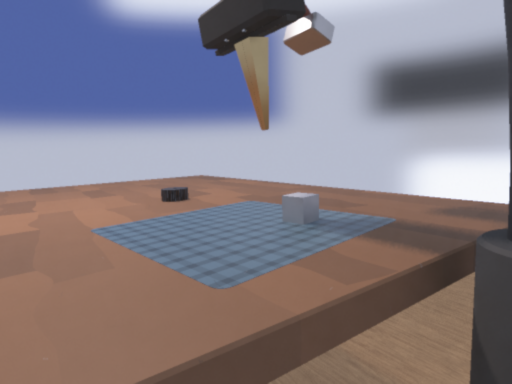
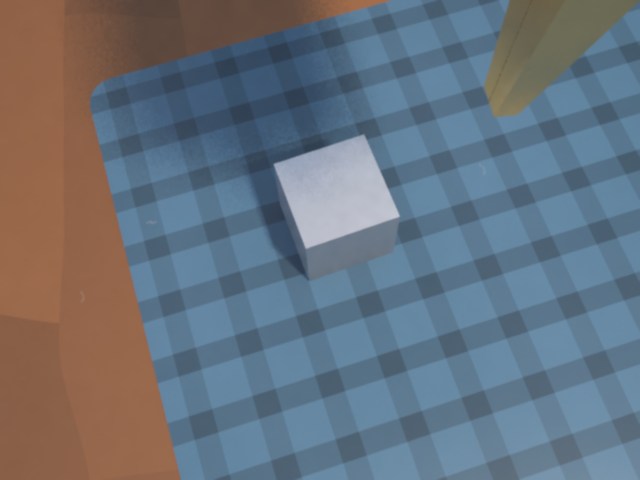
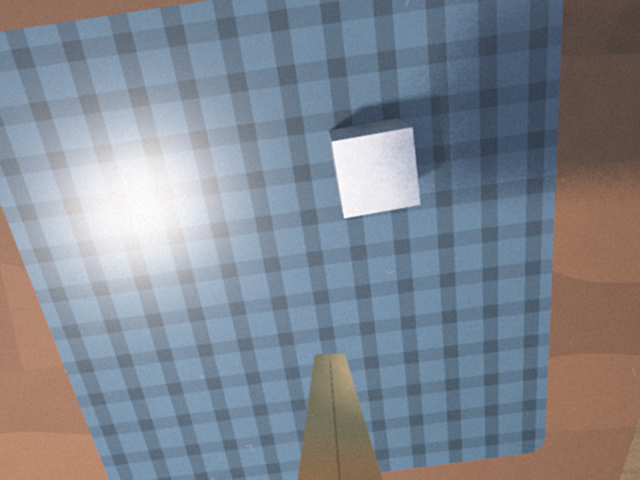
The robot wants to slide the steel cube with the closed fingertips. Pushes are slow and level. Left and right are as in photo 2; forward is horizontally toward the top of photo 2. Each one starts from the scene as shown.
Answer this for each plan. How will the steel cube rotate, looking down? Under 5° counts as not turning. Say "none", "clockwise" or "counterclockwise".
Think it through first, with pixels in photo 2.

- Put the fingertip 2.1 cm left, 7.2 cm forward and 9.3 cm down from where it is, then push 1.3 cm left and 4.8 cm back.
Center of mass: (335, 209)
Path: (375, 69) to (341, 190)
The line of the push goes through the center of mass.
The fingertip meets that side 35° from head-on, so it slides along it, and the force ends up left of the center of mass.
That turns it clockwise.
Answer: clockwise

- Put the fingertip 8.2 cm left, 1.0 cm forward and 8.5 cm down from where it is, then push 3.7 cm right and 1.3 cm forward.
Center of mass: (335, 209)
Path: (194, 219) to (308, 181)
Looking along the push, its line passes 0.9 cm left of the center of mass.
Pushing on the left turns it clockwise.
Answer: clockwise

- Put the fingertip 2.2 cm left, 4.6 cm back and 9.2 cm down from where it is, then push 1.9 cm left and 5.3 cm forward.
Center of mass: (335, 209)
Path: (383, 393) to (321, 234)
Looking along the push, its line passes 0.8 cm left of the center of mass.
Pushing on the left turns it clockwise.
Answer: clockwise

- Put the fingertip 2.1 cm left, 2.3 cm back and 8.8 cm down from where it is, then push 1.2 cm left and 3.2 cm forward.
Center of mass: (335, 209)
Path: (383, 318) to (345, 225)
The line of the push goes through the center of mass.
That leaves almost no lever to turn it.
Answer: none
